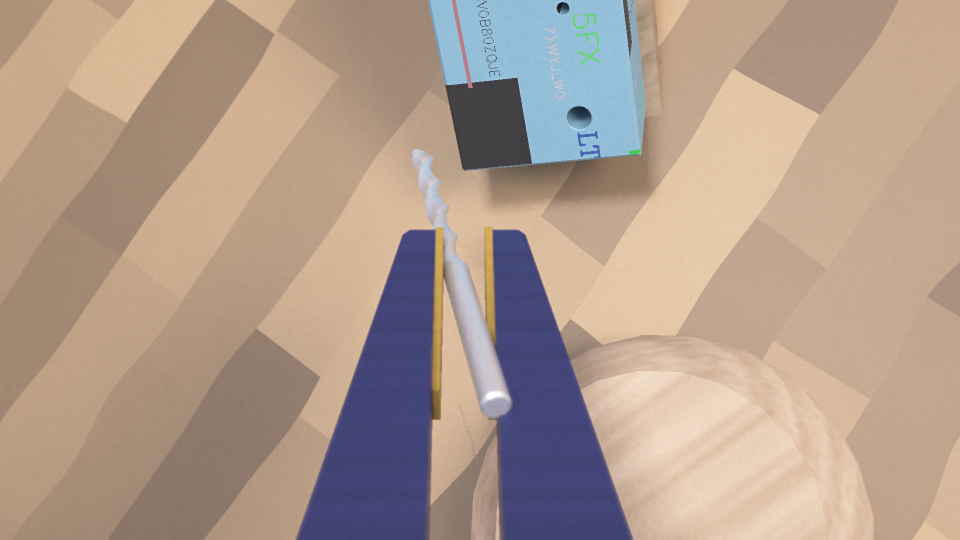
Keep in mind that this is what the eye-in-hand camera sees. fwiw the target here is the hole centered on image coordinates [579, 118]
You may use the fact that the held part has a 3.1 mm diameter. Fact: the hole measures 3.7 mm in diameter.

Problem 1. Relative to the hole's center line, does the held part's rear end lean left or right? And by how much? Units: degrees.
right, 17°
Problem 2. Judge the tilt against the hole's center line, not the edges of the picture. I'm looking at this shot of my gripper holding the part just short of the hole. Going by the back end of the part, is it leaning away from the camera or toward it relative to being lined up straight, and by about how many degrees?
Toward the camera, 8°
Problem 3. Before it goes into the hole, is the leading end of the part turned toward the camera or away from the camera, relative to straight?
away
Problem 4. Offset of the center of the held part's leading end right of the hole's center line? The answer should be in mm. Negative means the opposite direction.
-19.7
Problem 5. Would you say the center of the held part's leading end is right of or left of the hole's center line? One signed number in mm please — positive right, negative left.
-19.7
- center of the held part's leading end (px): (421, 155)
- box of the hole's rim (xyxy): [566, 106, 591, 129]
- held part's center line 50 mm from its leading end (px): (480, 353)
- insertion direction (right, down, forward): [0.16, -0.52, 0.84]
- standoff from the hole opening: 15.8 mm
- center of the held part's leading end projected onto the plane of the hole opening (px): (442, 109)
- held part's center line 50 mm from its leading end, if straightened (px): (323, 369)
